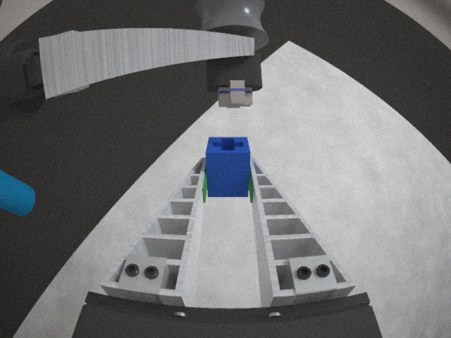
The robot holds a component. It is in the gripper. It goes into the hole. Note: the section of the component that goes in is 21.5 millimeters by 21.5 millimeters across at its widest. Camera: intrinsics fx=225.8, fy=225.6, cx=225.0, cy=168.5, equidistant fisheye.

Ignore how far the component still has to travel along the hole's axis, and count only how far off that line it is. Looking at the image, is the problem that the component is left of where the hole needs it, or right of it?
It's right of it.
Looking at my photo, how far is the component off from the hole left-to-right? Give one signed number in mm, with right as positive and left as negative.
+5.0 mm
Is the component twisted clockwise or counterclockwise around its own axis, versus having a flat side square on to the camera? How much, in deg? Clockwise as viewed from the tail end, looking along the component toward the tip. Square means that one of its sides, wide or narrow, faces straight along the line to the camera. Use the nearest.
10° counterclockwise
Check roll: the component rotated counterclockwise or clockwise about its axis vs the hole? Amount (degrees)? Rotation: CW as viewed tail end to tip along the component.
8° counterclockwise
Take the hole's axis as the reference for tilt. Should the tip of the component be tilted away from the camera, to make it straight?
Yes
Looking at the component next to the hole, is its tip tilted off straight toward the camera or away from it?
Its tip is tilted off toward the camera.
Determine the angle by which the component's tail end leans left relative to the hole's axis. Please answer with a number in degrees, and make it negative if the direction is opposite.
3
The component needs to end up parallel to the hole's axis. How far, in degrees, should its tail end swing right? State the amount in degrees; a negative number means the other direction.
3
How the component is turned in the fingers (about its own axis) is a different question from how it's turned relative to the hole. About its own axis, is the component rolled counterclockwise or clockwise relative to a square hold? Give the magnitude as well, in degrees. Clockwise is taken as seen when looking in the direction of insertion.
5° clockwise
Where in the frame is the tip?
x=235, y=105
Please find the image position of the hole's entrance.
x=228, y=144
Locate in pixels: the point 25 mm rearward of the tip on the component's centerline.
x=233, y=70
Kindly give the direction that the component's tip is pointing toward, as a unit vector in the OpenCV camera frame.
[0.04, 0.99, 0.13]
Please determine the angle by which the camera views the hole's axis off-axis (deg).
68
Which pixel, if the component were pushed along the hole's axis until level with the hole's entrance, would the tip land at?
x=235, y=145
